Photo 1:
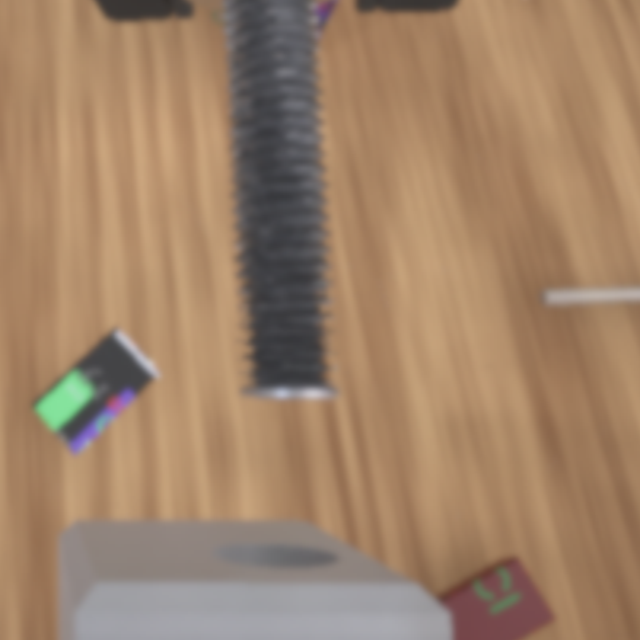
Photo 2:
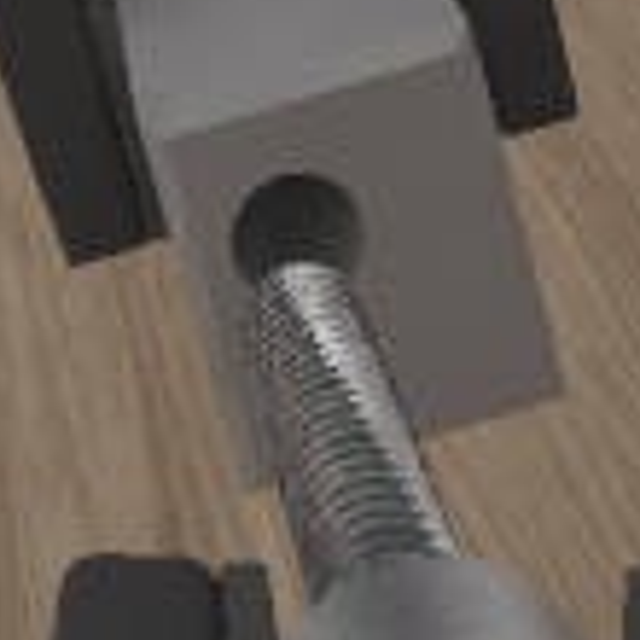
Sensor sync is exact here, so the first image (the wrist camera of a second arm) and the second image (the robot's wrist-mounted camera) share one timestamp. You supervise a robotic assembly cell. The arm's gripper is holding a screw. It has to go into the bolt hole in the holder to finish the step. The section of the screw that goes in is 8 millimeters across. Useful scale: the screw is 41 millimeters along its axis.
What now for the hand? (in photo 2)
Shift the screw 1.5 mm right and 0.8 mm away from the camera. Then push it straight in.
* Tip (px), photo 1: [289, 396]
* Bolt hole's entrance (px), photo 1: [274, 554]
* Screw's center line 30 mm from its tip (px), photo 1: [270, 25]
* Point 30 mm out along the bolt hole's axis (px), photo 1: [256, 160]
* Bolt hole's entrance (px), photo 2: [298, 239]
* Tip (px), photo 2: [302, 320]
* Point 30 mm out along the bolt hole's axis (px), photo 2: [393, 510]
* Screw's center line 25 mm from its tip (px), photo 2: [388, 588]
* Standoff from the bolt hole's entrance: 11.4 mm
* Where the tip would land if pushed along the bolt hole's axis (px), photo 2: [274, 235]
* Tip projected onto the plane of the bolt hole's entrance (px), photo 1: [297, 556]
